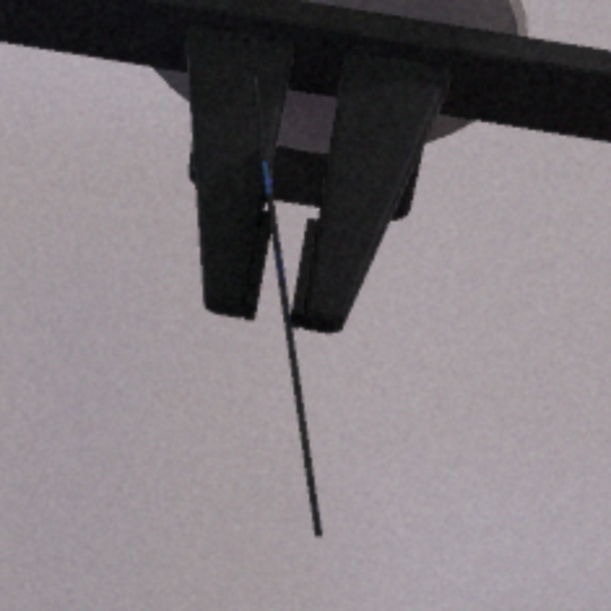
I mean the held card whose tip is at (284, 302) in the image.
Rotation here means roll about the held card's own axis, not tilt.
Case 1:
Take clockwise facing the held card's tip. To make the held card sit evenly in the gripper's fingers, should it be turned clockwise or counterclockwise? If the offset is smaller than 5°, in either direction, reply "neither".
clockwise
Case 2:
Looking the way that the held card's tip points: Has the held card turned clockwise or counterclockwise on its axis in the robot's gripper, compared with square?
clockwise
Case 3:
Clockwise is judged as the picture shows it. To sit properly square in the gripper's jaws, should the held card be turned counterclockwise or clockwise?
clockwise
